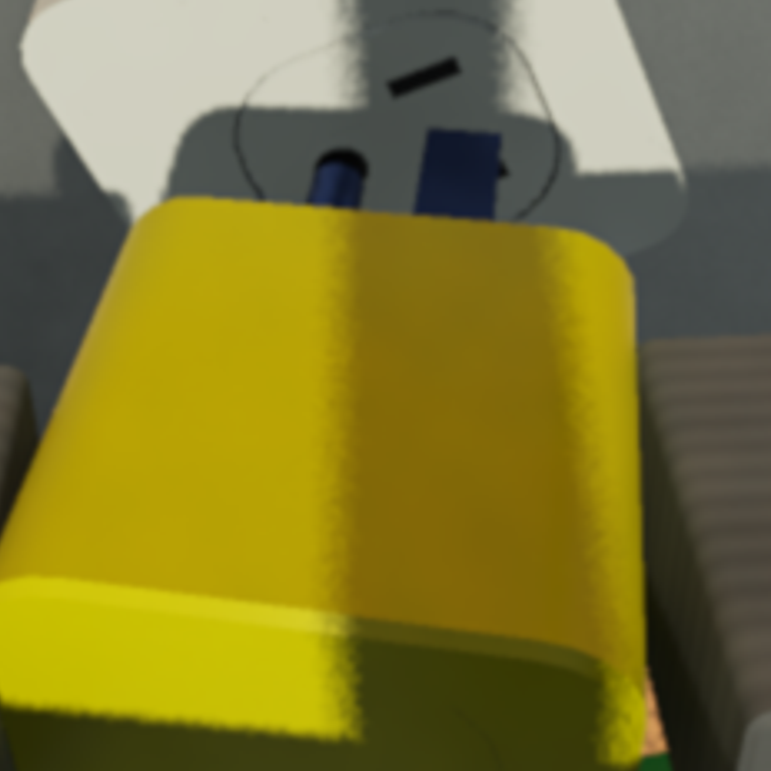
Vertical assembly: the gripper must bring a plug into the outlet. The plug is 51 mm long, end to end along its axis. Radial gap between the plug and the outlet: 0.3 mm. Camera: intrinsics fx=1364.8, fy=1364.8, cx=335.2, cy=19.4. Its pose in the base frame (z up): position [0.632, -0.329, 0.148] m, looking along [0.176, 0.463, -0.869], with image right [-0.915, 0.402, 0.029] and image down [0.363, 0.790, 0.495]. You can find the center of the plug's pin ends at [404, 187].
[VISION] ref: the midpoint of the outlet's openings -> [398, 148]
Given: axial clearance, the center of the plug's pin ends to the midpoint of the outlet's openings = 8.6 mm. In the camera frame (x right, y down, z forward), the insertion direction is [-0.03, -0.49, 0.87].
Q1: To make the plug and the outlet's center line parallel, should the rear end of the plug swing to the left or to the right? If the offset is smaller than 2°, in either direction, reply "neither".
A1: right
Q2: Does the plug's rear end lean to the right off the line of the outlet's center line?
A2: no
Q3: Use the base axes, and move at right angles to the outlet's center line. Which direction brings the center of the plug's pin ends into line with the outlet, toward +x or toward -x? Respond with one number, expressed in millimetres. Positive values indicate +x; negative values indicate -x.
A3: 0.7
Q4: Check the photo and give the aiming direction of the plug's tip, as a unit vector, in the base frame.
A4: [-0.20, 0.01, -0.98]
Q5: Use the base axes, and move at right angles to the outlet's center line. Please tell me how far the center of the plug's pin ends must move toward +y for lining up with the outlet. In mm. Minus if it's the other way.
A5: 1.8
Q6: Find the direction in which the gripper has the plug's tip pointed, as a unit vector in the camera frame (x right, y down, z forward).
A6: [0.16, -0.55, 0.82]
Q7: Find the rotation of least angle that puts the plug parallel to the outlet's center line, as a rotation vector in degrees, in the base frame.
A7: [-1, -11, 0]
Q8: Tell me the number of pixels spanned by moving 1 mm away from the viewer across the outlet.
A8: 8.7
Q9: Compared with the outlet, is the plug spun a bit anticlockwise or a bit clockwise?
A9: clockwise
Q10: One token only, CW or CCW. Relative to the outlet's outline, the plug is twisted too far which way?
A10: CW
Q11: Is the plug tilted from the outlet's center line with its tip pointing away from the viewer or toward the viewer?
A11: toward
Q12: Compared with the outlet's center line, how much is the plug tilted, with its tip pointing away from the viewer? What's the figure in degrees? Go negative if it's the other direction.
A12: -3
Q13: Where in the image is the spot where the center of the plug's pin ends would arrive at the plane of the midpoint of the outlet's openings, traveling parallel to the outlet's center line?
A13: [398, 131]
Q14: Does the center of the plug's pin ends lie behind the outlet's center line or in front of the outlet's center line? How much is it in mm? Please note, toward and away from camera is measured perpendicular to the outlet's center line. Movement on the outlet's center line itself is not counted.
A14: 1.9 mm in front
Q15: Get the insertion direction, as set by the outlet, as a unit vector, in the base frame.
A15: [0.00, 0.00, -1.00]
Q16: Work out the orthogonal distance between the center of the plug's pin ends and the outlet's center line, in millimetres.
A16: 1.9
